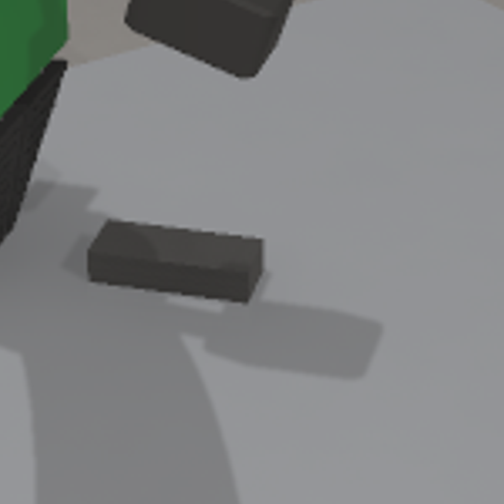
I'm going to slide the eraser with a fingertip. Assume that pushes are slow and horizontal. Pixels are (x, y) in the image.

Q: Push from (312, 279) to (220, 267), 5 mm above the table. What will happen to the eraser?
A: It slides along with almost no turn.
